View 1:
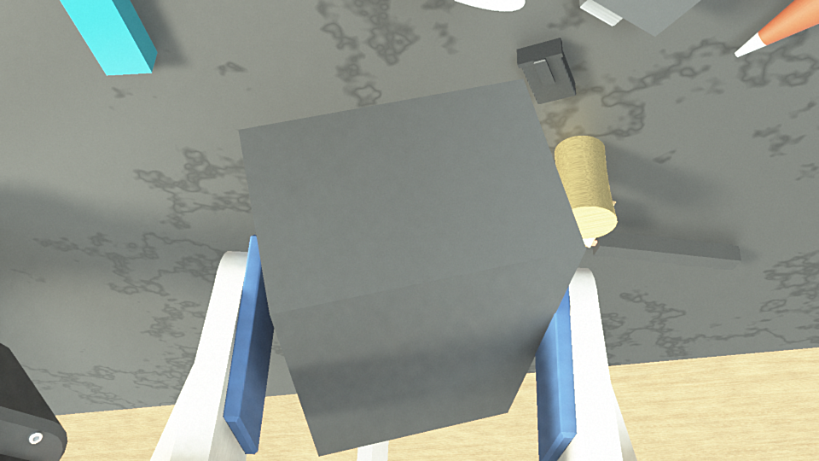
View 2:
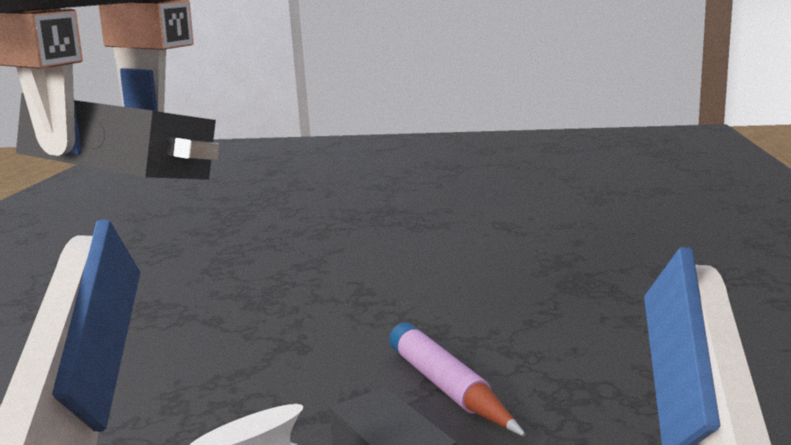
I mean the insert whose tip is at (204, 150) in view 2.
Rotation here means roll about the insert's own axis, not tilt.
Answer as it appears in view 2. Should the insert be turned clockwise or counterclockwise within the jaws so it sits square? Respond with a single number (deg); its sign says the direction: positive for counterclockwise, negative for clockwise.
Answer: 15.7
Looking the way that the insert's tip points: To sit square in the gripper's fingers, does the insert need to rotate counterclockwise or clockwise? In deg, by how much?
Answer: clockwise, 15.7°
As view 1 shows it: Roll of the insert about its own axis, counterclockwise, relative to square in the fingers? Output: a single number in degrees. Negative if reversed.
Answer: 15.7
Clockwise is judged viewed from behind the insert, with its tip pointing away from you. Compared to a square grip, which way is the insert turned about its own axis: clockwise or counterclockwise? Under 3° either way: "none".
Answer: counterclockwise
